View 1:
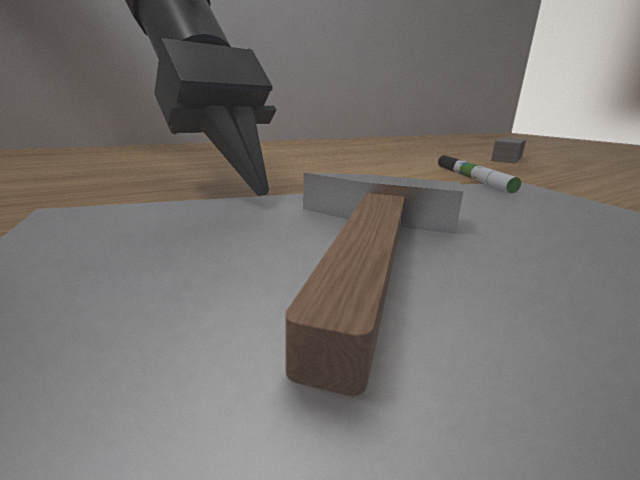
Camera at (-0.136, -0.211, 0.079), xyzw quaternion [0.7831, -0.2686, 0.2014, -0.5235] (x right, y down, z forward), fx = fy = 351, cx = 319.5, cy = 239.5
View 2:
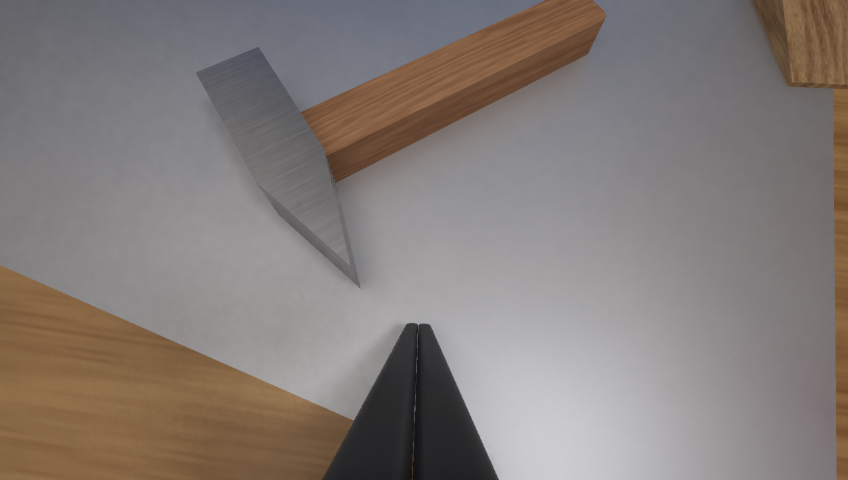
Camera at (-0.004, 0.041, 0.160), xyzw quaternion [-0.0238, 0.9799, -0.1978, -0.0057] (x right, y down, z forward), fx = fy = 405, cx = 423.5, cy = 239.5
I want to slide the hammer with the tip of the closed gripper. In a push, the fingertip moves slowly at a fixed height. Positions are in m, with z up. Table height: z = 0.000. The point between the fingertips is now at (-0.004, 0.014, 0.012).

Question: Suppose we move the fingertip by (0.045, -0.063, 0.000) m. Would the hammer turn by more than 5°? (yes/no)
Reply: yes

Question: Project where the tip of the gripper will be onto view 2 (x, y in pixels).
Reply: (320, 175)
